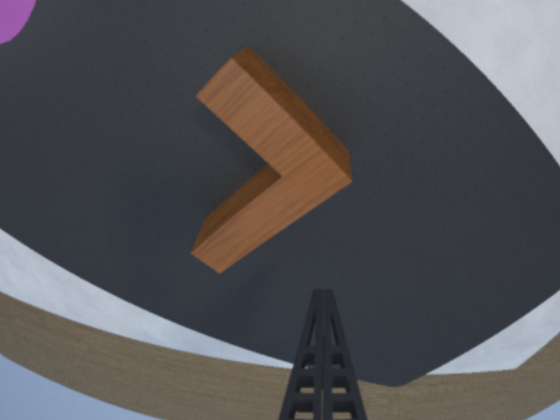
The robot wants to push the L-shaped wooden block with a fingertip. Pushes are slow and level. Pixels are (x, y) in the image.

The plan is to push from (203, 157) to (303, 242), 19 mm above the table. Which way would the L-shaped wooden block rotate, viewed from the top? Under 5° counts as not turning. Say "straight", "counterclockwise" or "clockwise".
counterclockwise
